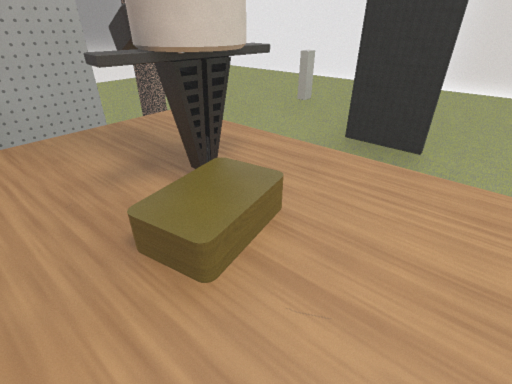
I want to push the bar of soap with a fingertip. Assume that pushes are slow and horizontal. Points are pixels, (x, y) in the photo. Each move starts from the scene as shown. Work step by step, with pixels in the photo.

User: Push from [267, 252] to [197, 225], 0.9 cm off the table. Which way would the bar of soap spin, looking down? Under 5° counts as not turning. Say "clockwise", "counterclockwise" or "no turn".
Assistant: Center of mass: [215, 207]
Looking along the push, its line passes 1.6 cm left of the center of mass.
Pushing on the left turns it clockwise.
Answer: clockwise

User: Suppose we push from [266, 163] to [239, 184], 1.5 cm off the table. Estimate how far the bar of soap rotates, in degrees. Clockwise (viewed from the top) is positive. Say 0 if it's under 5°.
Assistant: Center of mass: [215, 207]
The line of the push goes through the center of mass.
That leaves almost no lever to turn it.
Answer: 0
